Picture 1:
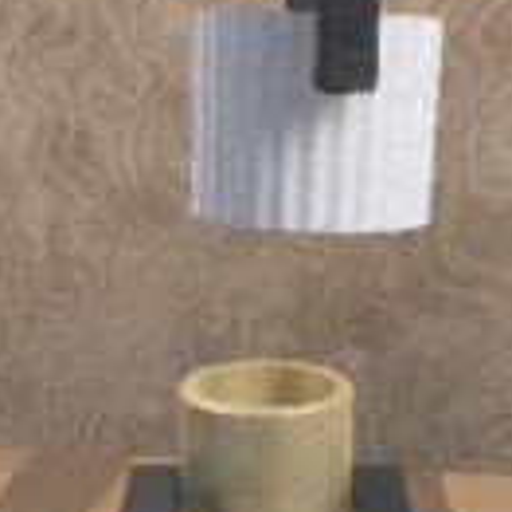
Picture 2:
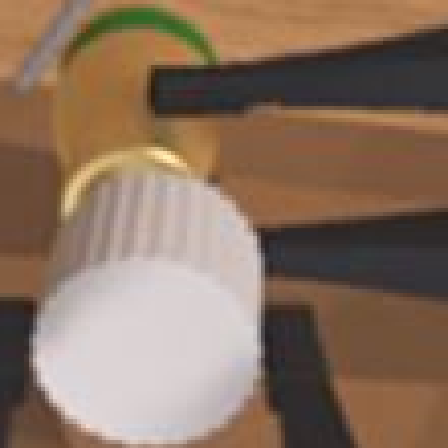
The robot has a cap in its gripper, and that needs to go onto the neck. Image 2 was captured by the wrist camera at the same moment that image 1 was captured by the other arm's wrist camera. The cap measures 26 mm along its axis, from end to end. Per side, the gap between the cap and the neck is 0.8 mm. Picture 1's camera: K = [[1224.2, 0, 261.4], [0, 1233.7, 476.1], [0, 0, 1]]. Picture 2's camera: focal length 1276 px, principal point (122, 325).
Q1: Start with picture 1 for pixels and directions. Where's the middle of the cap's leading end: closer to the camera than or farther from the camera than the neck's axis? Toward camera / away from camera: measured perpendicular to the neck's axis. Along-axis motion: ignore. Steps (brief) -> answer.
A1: Picture 1: leading end at (309, 216), neck at (265, 384)
Picture 2: leading end at (156, 264), neck at (134, 214)
Let g be the gap along the axis, d the offset away from picture 1's camera, and s the offset to the right in picture 1
s ≈ 6.3 mm
In picture 1 it looks 23.6 mm out along the axis: 0.95 g + 0.3 d - 0.01 s = 23.6
In picture 2 it looks 3.9 mm across the axis (right is positive): -1.0 d + 0.07 s = 3.9
Solving: g = 26.0 mm, d = -3.5 mm
So: Closer

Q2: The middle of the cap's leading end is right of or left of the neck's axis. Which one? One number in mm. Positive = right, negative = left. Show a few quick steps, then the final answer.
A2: Leading end at (309, 216), neck at (265, 384)
Gap along the axis ≈ 25.8 mm
Pushed straight on, it lands at (307, 391)
Its miss has a component of 41.4 px right
Scale that way ≈ 6.62 px/mm
Offset = 41.4 / 6.62 = 6.3 mm
So: 6.3

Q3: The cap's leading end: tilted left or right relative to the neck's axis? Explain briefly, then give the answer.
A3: Leading end at (309, 216)
10 mm back along its center line: (312, 143)
If it were straight, that would be at (310, 143)
The difference has a component of 2.2 px right
At about 7.19 px/mm, that's 2.2 / 7.19 = 0.3 mm
Its tail end leans asin(0.3 / 10) = 2° that way, so its leading end points left
So: Left

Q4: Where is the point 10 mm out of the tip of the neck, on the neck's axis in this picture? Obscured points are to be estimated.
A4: (265, 320)

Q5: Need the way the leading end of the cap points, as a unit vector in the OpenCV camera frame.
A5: [-0.03, 0.95, 0.31]

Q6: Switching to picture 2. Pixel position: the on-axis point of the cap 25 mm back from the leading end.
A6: (146, 350)

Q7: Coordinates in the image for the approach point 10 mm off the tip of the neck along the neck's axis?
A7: (133, 243)

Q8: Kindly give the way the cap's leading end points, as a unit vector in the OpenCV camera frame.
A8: [0.08, -0.55, 0.83]

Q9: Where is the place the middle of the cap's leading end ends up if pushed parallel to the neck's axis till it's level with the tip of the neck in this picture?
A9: (157, 186)

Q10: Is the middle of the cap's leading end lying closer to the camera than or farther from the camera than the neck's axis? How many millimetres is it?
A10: Closer, 5.9 mm

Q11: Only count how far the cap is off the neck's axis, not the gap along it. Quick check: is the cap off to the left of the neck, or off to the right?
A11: It's off to the right.
